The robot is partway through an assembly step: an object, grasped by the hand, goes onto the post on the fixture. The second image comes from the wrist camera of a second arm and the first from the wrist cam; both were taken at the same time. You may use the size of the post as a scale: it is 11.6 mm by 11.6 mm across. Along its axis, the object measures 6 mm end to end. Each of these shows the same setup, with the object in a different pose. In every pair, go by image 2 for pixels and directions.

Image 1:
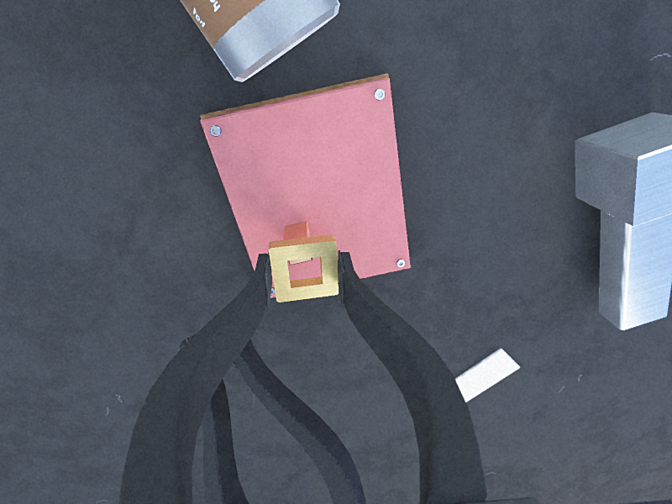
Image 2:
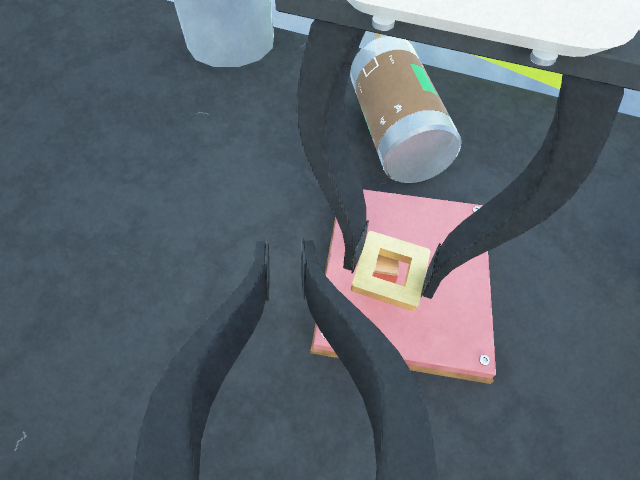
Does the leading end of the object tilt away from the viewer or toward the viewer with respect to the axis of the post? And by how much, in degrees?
Away, 2 deg
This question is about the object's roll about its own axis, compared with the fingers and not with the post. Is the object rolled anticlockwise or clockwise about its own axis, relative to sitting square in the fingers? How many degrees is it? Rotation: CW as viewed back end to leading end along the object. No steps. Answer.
Anticlockwise, 4 deg
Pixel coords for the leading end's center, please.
(389, 272)
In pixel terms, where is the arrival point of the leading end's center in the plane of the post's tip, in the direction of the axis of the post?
(388, 274)
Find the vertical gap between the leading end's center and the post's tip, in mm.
1.7 mm

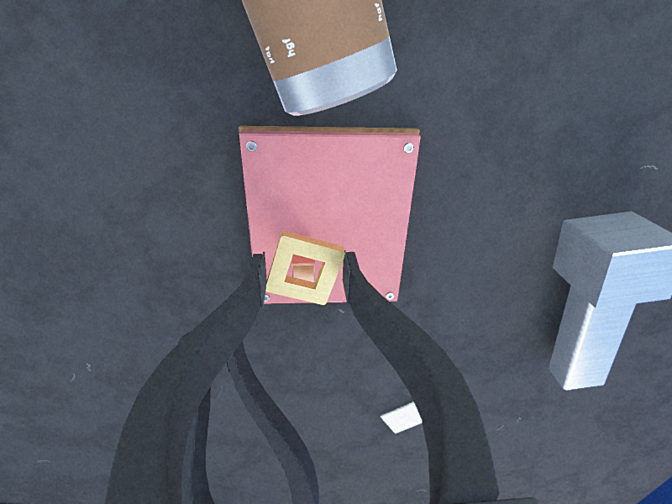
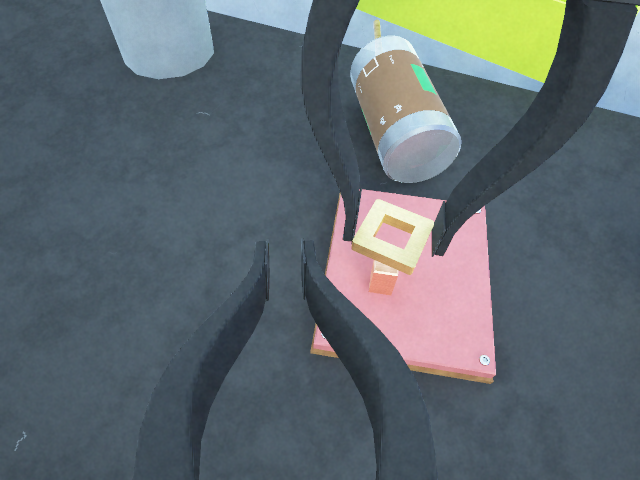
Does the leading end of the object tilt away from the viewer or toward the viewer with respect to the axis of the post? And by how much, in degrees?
Toward, 4 deg
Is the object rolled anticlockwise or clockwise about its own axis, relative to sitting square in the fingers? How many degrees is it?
Clockwise, 18 deg
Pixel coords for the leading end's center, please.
(391, 239)
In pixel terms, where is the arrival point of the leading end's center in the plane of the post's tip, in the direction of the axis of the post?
(389, 246)
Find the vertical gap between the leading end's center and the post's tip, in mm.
6.6 mm
